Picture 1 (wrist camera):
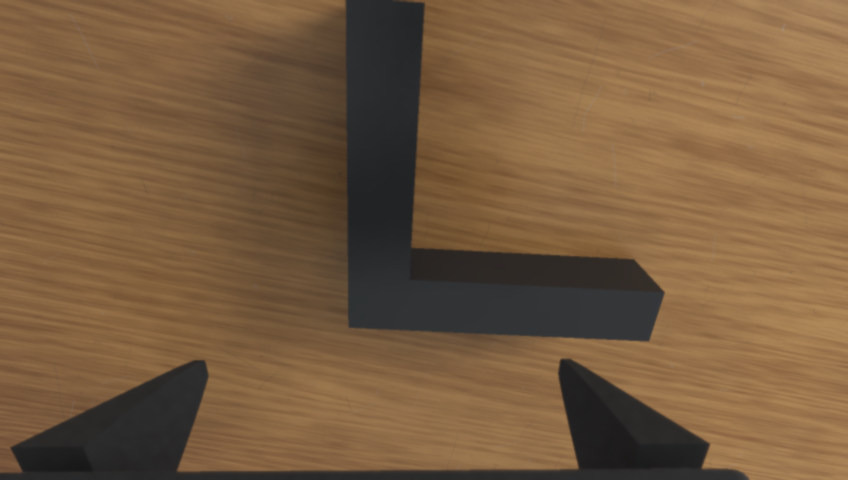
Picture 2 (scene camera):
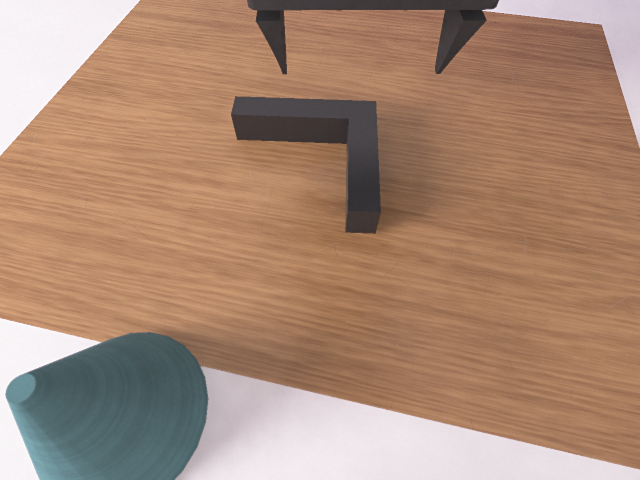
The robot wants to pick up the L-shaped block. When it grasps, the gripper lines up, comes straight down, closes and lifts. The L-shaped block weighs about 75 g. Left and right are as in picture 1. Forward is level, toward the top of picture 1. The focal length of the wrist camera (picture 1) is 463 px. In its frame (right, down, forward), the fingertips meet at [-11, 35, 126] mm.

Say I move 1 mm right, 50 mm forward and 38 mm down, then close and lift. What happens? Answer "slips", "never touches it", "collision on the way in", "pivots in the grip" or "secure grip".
secure grip
